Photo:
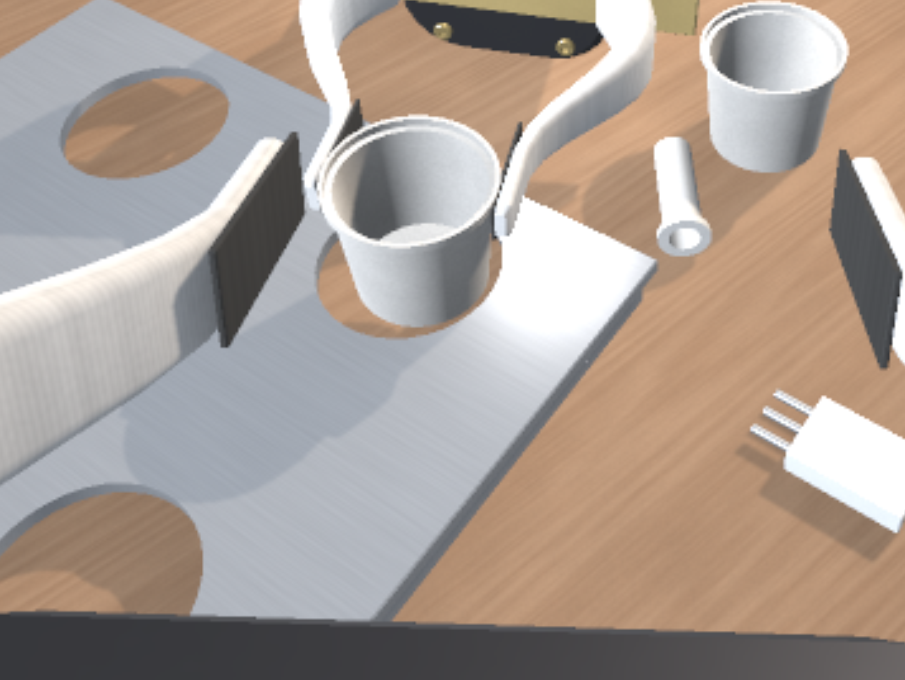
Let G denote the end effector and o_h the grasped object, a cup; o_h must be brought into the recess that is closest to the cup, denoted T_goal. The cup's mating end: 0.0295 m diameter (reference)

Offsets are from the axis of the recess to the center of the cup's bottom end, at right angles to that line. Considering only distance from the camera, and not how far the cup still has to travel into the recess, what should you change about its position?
Move it farther from the camera

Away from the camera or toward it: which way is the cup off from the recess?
toward

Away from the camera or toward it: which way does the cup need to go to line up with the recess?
away

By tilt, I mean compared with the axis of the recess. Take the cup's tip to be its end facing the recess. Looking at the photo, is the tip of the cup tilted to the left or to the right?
To the left.

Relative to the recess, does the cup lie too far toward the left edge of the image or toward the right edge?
It lies too far toward the right edge.

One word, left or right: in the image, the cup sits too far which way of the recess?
right

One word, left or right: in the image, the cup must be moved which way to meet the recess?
left
